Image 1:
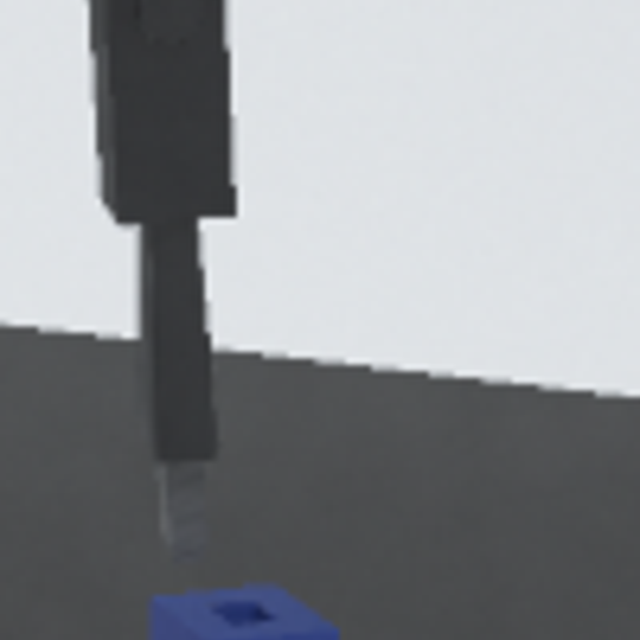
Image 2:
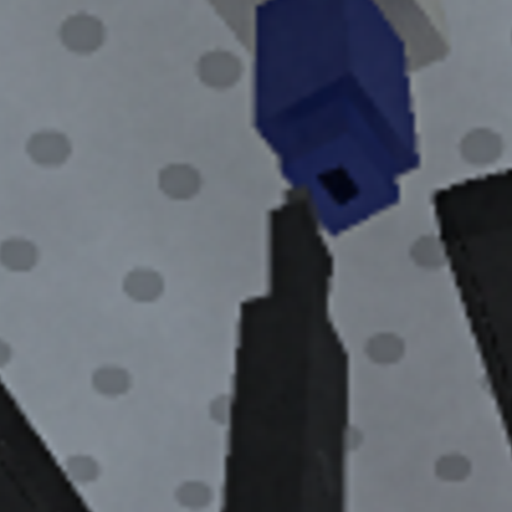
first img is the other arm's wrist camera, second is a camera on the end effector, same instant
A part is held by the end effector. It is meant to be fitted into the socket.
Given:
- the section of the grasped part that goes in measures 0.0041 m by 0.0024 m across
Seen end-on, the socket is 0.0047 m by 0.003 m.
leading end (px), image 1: [185, 557]
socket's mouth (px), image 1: [242, 612]
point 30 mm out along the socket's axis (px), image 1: [246, 139]
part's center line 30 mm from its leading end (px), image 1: [159, 88]
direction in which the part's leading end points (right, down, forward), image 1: [0.09, 0.94, 0.32]
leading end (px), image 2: [303, 195]
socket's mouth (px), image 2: [339, 185]
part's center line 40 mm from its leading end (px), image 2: [288, 452]
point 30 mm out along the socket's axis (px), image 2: [348, 353]
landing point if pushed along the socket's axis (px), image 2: [302, 180]
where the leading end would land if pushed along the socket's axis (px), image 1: [185, 605]
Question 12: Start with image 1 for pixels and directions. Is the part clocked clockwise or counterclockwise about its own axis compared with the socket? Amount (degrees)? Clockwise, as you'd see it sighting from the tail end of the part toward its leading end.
Unclear from this view: somewhere between 28° clockwise and 9° counterclockwise. A closer look or another angle would help.
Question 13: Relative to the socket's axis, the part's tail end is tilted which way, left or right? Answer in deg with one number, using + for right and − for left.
-3
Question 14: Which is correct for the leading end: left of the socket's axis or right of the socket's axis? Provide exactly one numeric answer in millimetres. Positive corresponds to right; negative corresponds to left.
-3.7
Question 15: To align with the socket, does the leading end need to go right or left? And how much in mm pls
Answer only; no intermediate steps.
right, 3.7 mm
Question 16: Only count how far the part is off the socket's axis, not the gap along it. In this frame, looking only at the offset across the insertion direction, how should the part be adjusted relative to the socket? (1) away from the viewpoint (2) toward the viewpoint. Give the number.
2
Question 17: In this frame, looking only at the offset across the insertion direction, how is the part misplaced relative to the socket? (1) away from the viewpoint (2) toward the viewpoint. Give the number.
1
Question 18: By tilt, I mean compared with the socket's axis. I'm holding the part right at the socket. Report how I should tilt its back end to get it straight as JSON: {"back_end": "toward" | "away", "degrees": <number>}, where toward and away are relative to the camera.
{"back_end": "away", "degrees": 2}
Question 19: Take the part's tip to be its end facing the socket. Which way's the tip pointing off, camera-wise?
Away from the camera.
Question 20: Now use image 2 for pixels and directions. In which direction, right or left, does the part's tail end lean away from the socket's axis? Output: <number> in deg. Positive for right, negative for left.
-3
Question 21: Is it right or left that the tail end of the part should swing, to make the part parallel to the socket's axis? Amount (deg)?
right, 3°
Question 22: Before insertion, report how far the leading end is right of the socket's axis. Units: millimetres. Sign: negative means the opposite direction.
-3.9
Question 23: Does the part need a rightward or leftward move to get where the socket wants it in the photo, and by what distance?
Rightward, 3.9 mm
